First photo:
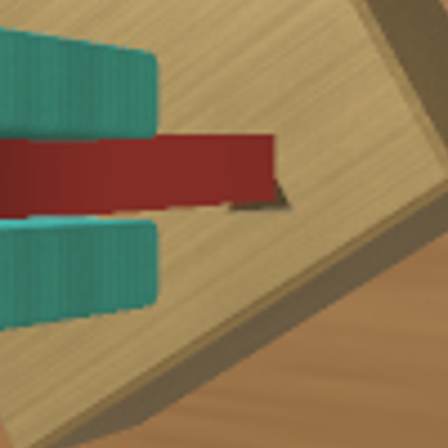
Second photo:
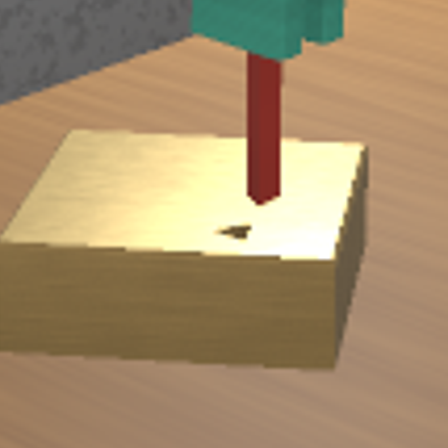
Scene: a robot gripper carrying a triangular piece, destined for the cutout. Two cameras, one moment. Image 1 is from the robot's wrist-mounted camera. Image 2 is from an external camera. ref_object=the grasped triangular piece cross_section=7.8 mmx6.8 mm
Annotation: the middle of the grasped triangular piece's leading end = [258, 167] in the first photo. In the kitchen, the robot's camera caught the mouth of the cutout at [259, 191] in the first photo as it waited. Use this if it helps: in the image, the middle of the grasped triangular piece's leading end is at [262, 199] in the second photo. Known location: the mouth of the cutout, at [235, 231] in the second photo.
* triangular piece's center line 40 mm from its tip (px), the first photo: [25, 176]
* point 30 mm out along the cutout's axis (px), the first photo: [106, 202]
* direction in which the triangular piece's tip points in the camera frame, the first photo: [0.33, -0.03, 0.94]
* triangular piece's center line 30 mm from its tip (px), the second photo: [262, 76]
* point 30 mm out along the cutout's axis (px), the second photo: [235, 109]
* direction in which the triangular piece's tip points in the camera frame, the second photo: [-0.03, 0.95, 0.30]
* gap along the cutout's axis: 8 mm
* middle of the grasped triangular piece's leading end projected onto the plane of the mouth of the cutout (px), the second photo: [262, 233]
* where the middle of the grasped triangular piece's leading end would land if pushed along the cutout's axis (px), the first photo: [294, 166]
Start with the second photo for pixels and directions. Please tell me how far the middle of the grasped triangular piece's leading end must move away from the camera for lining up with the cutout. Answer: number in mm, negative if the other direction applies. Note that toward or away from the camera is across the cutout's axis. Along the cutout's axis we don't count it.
1
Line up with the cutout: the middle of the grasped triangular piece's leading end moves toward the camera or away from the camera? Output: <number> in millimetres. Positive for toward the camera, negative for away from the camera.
-1
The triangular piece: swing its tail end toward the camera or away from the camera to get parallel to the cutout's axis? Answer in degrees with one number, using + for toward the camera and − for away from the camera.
0
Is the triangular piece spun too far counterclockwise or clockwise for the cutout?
Clockwise
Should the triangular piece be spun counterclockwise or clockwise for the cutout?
Counterclockwise
